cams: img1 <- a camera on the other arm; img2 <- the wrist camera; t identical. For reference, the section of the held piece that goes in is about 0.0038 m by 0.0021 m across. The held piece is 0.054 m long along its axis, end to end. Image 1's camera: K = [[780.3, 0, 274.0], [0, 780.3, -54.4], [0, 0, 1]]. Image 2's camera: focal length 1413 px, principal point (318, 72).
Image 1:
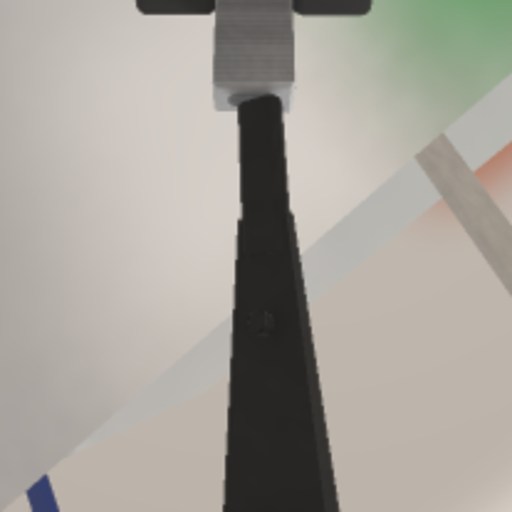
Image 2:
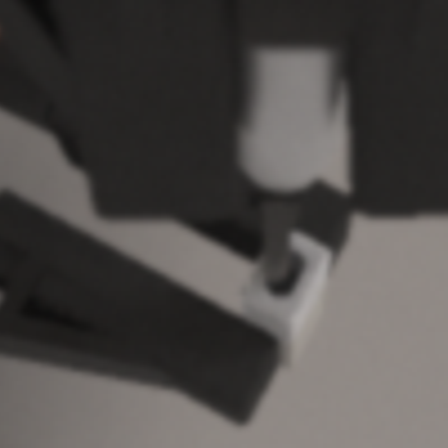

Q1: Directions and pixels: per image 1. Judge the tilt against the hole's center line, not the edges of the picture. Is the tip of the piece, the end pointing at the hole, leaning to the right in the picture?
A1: No
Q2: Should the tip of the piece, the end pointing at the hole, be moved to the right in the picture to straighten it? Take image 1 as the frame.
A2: Yes
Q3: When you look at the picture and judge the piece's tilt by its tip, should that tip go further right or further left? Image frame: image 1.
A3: The tip should go further right.
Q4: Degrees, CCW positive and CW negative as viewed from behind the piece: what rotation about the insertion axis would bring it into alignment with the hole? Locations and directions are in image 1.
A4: -27°
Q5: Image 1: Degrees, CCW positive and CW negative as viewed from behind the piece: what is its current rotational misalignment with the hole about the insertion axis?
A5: 27°
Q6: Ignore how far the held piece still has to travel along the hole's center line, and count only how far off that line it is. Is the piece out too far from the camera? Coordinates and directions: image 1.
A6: No
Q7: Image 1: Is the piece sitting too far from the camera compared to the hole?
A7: No
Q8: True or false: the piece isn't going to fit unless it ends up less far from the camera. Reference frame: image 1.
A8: False
